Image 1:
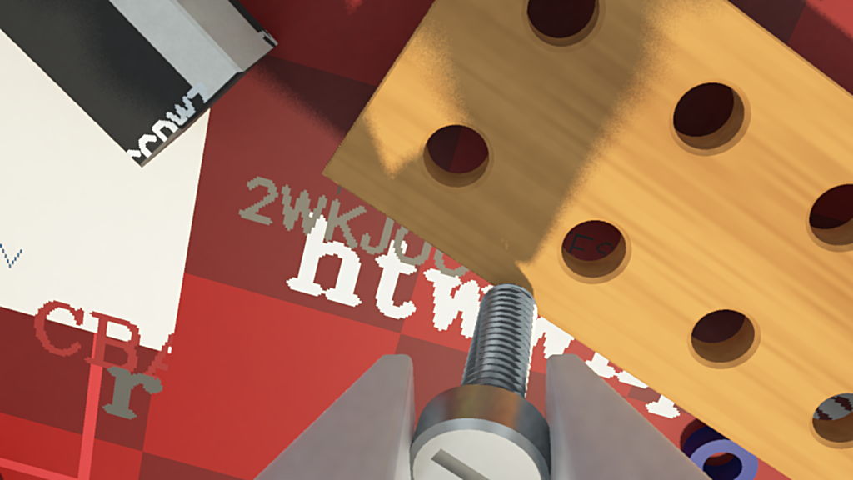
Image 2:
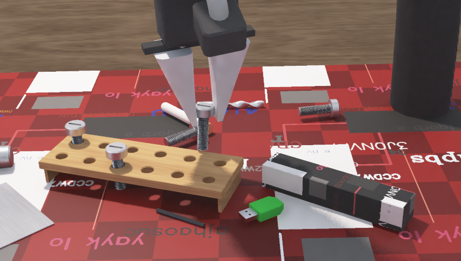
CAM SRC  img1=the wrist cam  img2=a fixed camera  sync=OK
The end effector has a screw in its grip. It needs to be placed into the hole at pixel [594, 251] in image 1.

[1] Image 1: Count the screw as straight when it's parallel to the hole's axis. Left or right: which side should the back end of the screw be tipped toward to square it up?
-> Right
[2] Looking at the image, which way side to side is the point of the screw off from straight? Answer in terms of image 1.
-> Right
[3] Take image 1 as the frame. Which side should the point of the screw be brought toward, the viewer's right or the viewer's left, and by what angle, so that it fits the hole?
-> The viewer's left, 6.3°
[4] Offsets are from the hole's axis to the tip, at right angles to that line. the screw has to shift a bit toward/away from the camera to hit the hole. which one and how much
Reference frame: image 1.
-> toward, 8.1 mm
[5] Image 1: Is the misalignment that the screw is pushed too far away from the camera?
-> Yes
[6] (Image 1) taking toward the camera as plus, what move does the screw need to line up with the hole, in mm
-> +8.1 mm
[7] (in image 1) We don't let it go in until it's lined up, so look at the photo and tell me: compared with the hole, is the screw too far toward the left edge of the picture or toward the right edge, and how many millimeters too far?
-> Toward the left edge, 15.2 mm
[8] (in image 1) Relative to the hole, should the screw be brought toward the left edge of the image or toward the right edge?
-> It should be brought toward the right edge.
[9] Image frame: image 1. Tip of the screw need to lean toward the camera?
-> No
